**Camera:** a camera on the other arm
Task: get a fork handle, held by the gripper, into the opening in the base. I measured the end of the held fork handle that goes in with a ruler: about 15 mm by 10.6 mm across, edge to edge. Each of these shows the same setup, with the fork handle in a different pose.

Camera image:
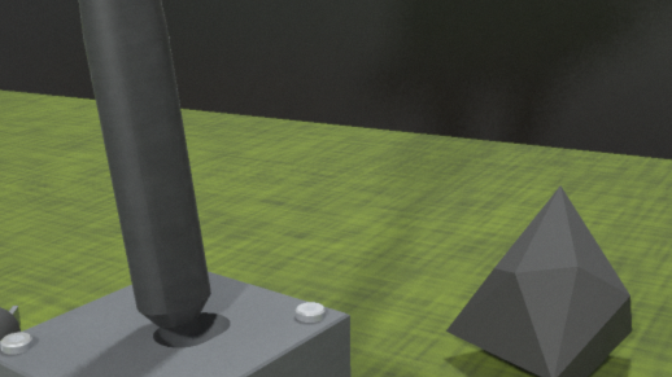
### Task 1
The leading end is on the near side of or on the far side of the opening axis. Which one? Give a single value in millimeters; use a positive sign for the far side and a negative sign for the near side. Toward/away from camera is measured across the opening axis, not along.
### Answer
2.9
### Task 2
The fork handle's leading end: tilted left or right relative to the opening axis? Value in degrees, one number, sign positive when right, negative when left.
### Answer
5
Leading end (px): (177, 318)
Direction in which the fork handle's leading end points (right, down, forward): [0.14, 0.93, 0.33]
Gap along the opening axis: 1.3 mm

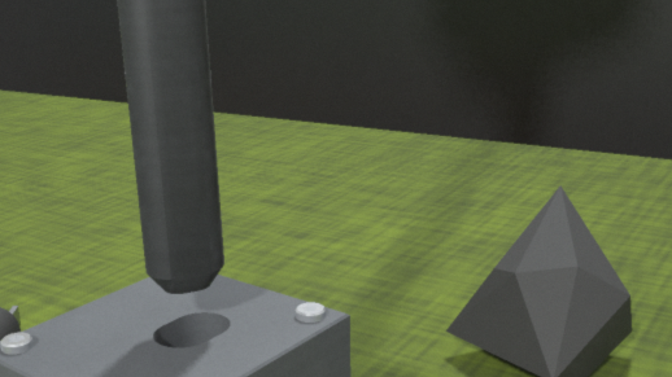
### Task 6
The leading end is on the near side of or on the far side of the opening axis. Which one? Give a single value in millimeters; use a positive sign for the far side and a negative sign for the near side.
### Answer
0.3
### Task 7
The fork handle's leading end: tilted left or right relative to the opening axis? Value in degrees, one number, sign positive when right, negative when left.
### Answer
0
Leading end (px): (187, 286)
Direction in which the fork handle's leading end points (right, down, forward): [0.06, 0.94, 0.34]
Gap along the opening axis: 8.9 mm

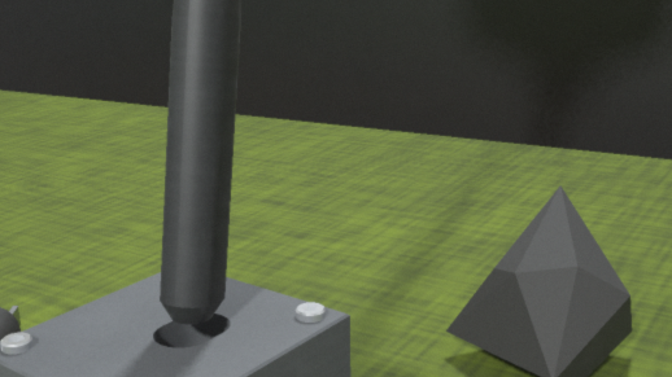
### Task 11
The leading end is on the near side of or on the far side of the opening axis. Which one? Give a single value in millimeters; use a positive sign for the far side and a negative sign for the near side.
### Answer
0.6
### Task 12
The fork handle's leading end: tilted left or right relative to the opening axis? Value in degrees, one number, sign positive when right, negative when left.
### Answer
-7
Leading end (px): (191, 318)
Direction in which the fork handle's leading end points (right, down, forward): [-0.06, 0.98, 0.18]
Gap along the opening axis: 2.1 mm
